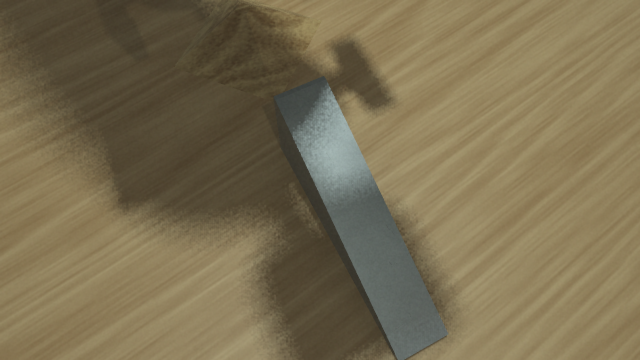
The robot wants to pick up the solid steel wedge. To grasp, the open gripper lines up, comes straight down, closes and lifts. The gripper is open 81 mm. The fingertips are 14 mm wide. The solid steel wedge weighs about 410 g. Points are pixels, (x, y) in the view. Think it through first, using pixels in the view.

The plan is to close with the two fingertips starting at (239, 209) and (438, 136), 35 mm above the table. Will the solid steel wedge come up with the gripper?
Way in: clear.
Between the pads: nothing. They close 5 mm short of it.
Answer: No
